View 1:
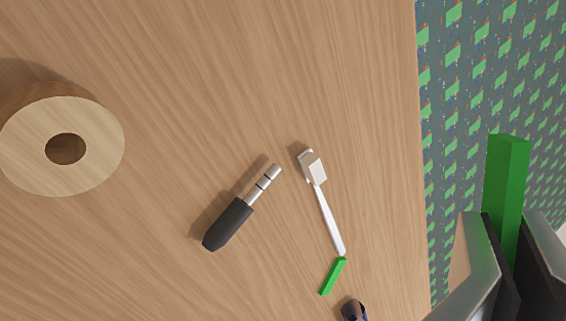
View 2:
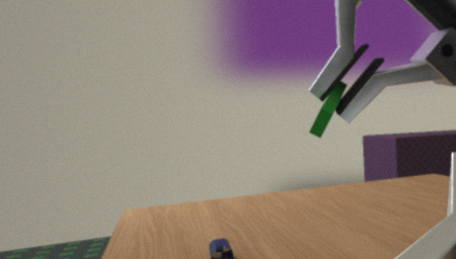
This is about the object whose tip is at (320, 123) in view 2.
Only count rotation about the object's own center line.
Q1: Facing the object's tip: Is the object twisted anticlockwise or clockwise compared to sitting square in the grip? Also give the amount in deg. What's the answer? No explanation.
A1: 12.9° anticlockwise
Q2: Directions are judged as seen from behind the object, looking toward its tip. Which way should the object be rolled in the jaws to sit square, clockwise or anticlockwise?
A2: Anticlockwise
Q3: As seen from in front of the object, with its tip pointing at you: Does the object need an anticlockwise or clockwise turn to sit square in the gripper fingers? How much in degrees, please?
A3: 12.9° clockwise
